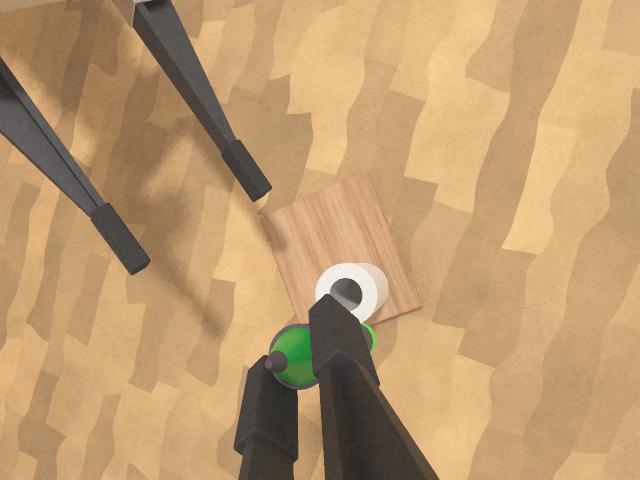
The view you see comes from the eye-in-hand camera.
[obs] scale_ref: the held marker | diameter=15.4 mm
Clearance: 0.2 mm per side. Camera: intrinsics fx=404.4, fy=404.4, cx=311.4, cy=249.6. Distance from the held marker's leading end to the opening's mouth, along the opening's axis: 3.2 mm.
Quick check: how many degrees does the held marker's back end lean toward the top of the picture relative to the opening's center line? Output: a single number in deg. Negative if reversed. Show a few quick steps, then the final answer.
Leading end at (359, 339)
50 mm back along its center line: (336, 346)
If it were straight, that would be at (333, 367)
The difference has a component of 21.1 px toward the top of the picture
At about 2.97 px/mm, that's 21.1 / 2.97 = 7.1 mm
Its back end leans asin(7.1 / 50) = 8° that way, so its leading end points toward the bottom of the picture
So: 8

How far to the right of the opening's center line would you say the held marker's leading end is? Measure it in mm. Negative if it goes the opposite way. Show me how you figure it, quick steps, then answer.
Leading end at (359, 339), opening at (345, 294)
Gap along the axis ≈ 3.2 mm
Pushed straight in, it lands at (360, 338)
Its miss has a component of 14.5 px to the right
Scale that way ≈ 2.11 px/mm
Offset = 14.5 / 2.11 = 6.9 mm
So: 6.9

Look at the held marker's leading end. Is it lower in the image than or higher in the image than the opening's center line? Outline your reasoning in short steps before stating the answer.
Leading end at (359, 339), opening at (345, 294)
Gap along the axis ≈ 3.2 mm
Pushed straight in, it lands at (360, 338)
Its miss has a component of 43.1 px toward the bottom of the picture
Scale that way ≈ 2.15 px/mm
Offset = 43.1 / 2.15 = 20.0 mm
So: Lower
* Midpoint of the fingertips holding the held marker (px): (302, 346)
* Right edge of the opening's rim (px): (362, 295)
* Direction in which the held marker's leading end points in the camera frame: [0.27, 0.17, 0.95]
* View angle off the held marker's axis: 9°
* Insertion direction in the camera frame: [0.28, 0.03, 0.96]
